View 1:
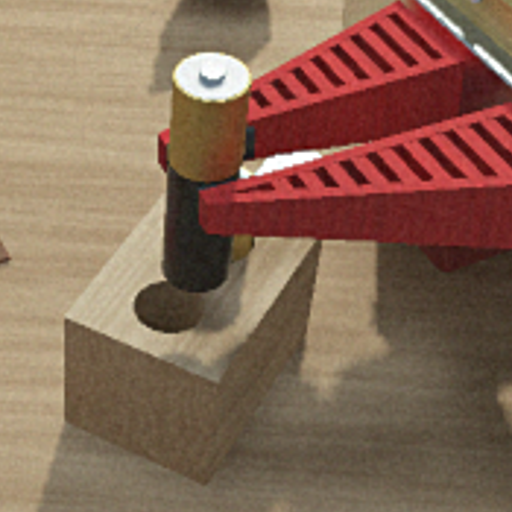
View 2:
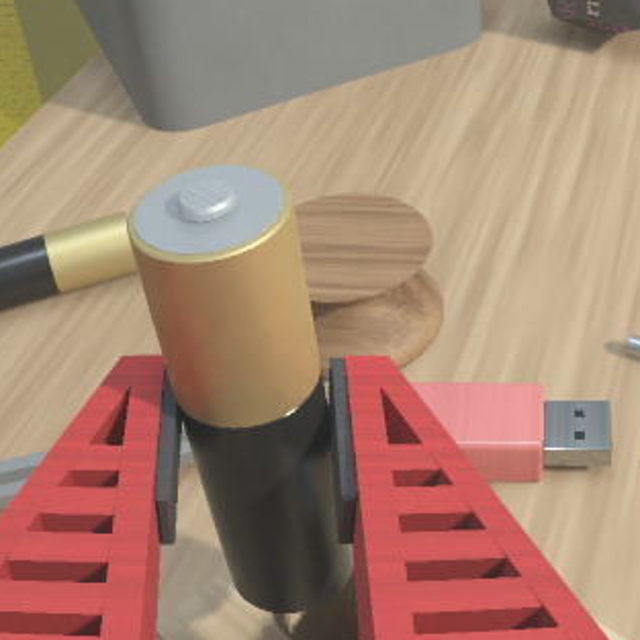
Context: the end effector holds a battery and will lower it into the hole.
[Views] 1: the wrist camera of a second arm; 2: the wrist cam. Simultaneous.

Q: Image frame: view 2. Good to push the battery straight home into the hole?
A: Not yet. Move the battery 3.7 mm right and 3.5 mm farther from the camera. Then slide it straight in.

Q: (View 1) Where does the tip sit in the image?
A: x=195, y=269

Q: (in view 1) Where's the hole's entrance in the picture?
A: x=169, y=306

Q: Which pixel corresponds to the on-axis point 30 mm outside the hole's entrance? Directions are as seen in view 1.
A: x=176, y=203

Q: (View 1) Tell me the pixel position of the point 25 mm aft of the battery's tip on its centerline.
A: x=203, y=178

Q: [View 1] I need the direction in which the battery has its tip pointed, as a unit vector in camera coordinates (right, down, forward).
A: [0.00, 0.66, 0.76]

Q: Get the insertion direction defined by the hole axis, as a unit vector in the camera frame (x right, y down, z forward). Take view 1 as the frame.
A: [0.00, 0.66, 0.76]

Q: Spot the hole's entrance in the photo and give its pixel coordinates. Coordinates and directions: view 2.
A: x=332, y=598

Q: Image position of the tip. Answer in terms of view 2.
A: x=292, y=564

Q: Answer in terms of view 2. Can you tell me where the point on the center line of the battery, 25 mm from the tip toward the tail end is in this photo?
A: x=255, y=414

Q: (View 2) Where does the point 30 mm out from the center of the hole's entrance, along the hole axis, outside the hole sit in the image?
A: x=298, y=438

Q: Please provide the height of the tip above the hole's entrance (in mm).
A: 13.3

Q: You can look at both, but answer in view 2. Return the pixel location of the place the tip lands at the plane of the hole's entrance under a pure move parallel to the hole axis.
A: x=308, y=627

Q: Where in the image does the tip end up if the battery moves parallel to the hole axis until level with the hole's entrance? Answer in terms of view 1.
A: x=191, y=313

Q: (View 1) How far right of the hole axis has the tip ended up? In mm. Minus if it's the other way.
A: 4.9
